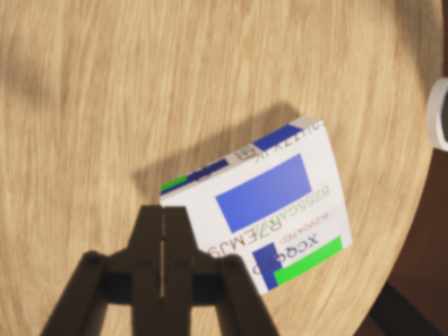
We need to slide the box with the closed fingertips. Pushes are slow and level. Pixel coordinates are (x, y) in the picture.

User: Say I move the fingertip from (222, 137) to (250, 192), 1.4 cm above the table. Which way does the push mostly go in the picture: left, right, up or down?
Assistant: down

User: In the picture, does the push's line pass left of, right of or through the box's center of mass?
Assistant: Through it

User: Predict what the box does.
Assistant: It slides along with almost no turn.
